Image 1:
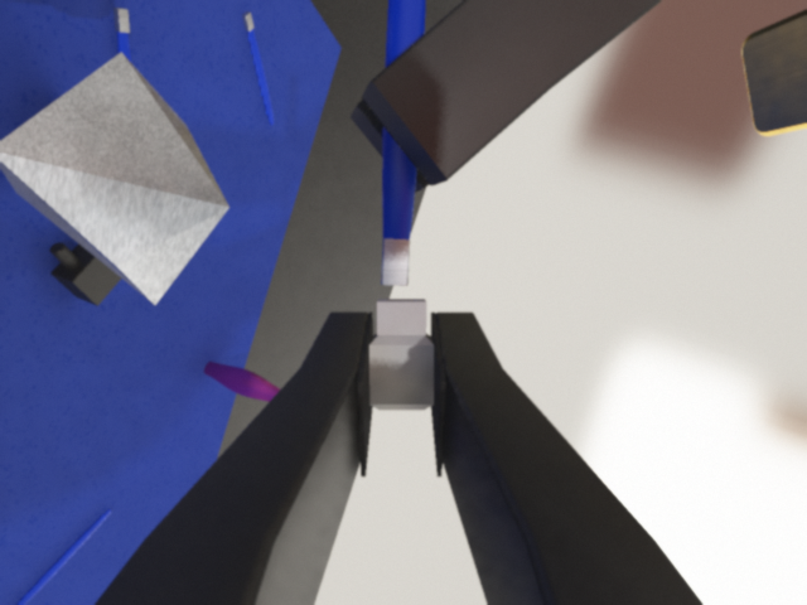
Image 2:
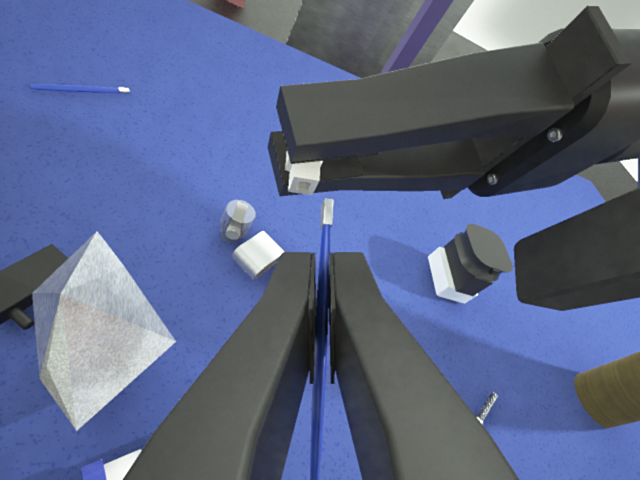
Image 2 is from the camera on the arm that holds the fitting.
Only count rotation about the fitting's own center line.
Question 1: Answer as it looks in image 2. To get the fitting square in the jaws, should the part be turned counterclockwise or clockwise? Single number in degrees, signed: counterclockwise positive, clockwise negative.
12.7

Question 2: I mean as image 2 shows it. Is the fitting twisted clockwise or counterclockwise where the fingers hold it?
clockwise

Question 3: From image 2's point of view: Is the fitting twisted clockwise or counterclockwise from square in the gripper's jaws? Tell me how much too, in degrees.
clockwise, 12.7°

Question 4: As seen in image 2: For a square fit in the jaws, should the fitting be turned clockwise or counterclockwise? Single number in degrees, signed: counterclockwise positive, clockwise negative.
12.7
